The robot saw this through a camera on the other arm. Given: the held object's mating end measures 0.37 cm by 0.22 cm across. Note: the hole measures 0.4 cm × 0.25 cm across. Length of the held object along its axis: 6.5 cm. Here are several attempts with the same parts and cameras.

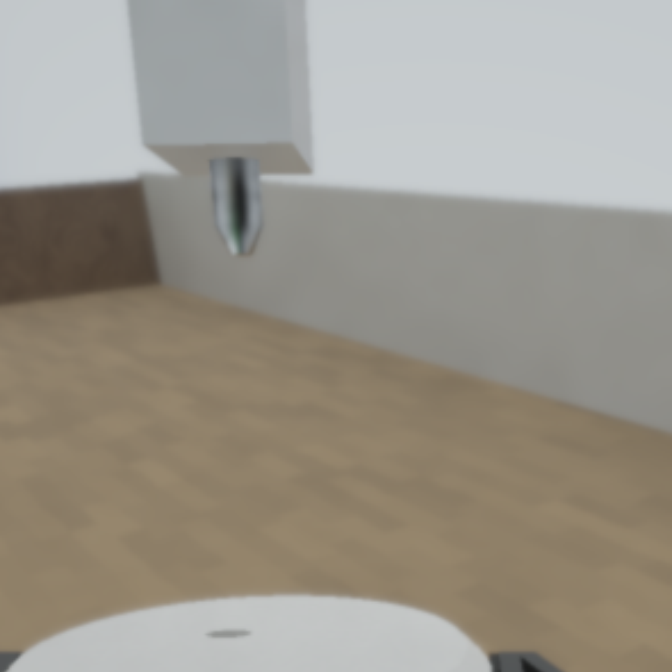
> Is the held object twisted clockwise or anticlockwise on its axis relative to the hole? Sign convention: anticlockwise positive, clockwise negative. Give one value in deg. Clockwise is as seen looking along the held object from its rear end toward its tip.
-3
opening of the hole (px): [229, 633]
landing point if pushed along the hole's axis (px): [269, 633]

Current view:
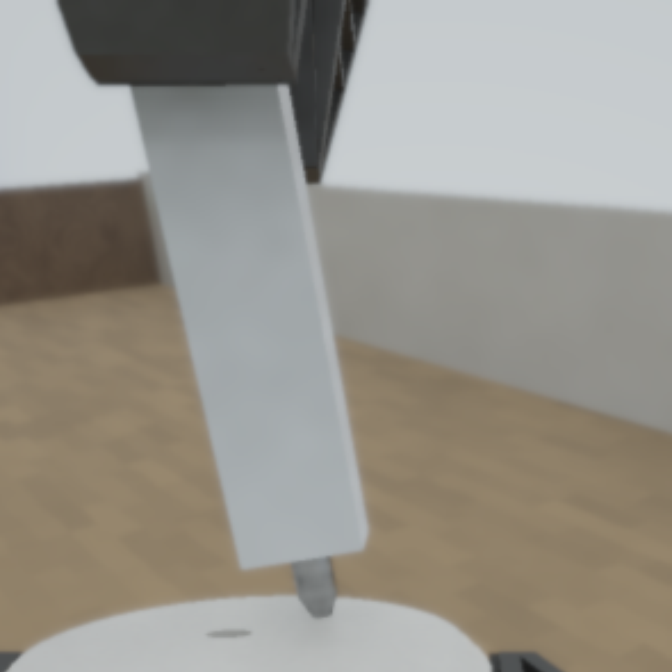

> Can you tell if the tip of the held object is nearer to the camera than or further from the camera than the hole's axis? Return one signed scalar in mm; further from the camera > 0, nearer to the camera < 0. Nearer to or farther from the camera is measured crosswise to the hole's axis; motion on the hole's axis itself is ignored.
3.0

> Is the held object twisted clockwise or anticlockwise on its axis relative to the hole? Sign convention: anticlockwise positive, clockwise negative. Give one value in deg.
0
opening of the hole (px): [229, 633]
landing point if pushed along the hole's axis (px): [322, 619]

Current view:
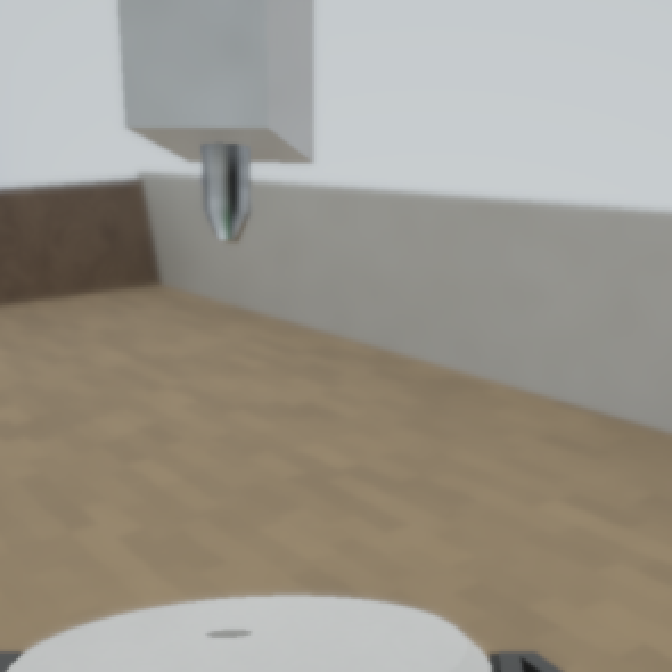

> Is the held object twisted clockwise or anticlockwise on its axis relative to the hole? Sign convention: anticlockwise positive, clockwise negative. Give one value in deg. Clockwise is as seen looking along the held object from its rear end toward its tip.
-12
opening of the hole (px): [229, 633]
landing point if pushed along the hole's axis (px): [259, 633]

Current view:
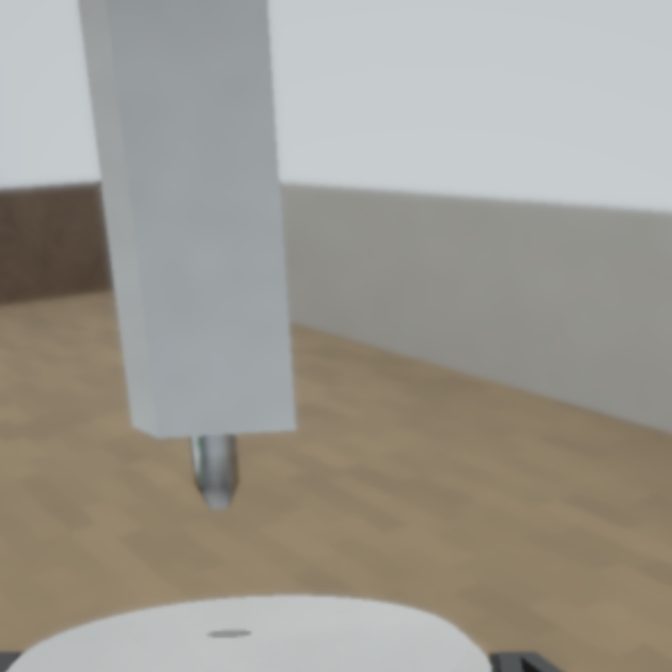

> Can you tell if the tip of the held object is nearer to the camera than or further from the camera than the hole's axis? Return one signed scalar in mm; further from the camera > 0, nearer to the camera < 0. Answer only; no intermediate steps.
-1.0

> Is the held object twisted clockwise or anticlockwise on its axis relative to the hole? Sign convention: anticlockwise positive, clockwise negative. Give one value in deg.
26
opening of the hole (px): [229, 633]
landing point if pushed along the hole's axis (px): [231, 636]

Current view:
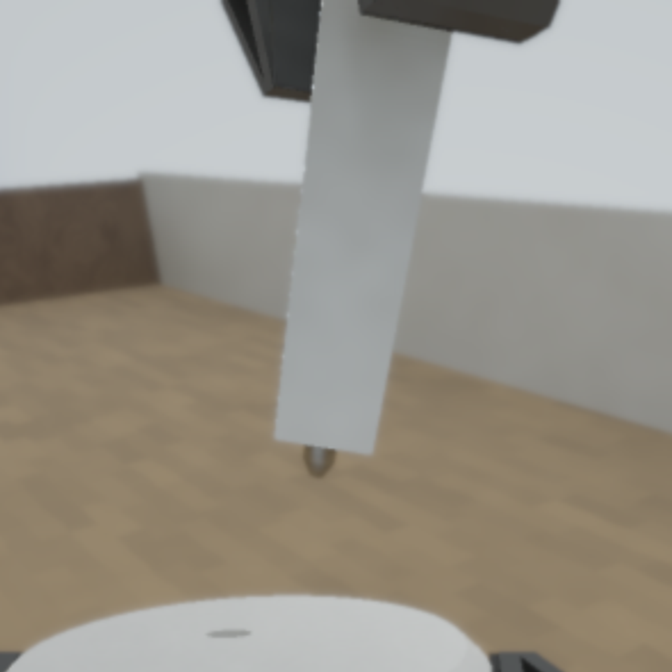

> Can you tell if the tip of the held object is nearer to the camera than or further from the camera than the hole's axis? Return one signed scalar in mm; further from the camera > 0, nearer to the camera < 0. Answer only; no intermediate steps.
28.0
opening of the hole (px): [229, 633]
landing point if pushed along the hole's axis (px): [321, 565]

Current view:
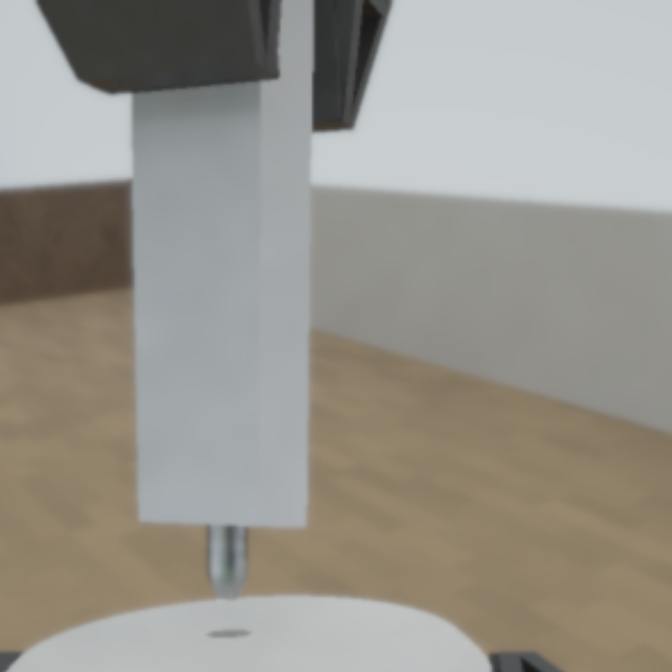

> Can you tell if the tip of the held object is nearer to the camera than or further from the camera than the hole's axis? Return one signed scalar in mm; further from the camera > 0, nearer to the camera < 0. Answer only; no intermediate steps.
0.0

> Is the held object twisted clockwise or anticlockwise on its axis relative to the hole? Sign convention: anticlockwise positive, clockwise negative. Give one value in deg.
-15
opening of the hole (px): [229, 633]
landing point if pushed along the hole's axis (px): [230, 633]

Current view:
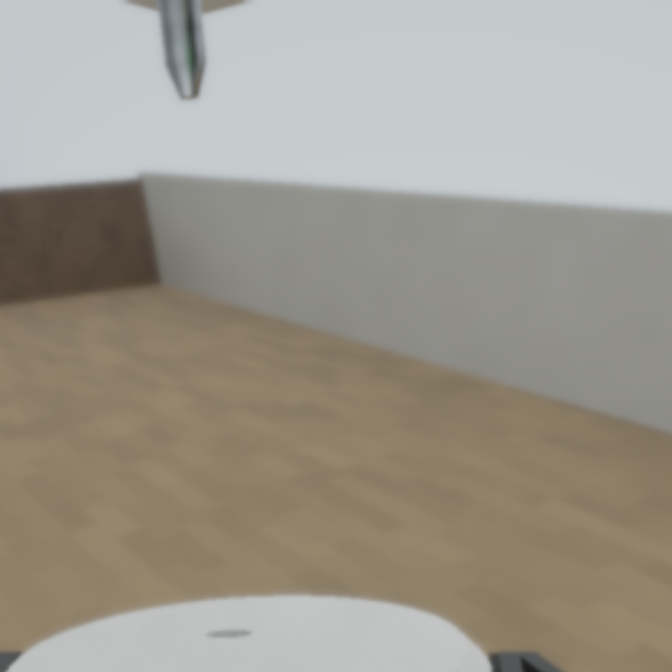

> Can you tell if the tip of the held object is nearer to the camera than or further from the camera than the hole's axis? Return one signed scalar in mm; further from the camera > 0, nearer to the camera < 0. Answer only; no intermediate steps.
-1.2

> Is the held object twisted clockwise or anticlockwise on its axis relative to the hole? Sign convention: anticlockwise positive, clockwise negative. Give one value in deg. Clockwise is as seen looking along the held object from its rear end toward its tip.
-37
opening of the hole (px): [229, 633]
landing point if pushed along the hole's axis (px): [236, 636]

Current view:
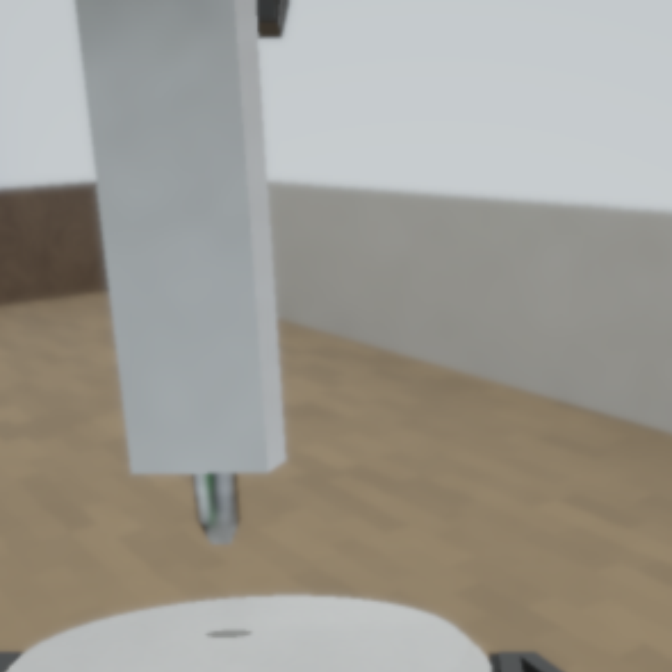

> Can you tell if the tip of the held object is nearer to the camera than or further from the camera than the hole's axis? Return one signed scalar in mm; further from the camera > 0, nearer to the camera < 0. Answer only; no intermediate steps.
0.0

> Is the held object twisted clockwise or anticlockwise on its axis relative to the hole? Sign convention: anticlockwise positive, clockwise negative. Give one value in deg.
0
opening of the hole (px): [229, 633]
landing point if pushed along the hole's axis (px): [229, 633]
